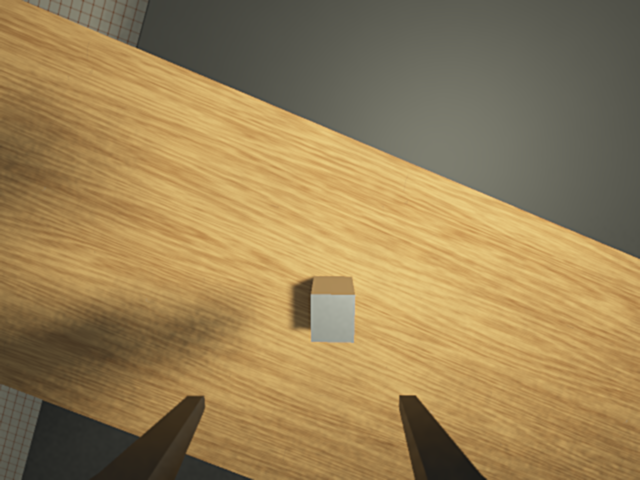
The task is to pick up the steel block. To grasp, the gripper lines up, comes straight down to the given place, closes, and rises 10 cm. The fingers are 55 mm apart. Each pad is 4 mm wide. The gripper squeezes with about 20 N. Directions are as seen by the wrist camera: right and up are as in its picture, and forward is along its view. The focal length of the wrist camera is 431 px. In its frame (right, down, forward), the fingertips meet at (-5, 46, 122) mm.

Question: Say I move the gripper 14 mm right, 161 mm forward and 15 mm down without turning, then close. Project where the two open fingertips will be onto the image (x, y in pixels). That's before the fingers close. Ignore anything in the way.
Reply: (291, 331) and (374, 331)

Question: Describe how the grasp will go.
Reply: It's held firmly, and lifts cleanly.

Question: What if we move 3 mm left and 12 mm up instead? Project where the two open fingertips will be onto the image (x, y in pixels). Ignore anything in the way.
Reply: (194, 359) and (388, 358)

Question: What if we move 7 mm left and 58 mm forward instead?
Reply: (225, 349) and (356, 348)

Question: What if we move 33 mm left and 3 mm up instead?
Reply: (90, 389) and (282, 389)

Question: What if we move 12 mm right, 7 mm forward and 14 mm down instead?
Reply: (252, 439) and (435, 439)

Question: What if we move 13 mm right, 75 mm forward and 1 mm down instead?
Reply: (276, 342) and (396, 341)

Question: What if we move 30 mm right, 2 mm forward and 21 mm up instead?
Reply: (311, 325) and (504, 323)

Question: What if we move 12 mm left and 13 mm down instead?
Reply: (161, 445) and (354, 445)

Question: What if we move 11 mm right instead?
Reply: (244, 401) and (438, 400)
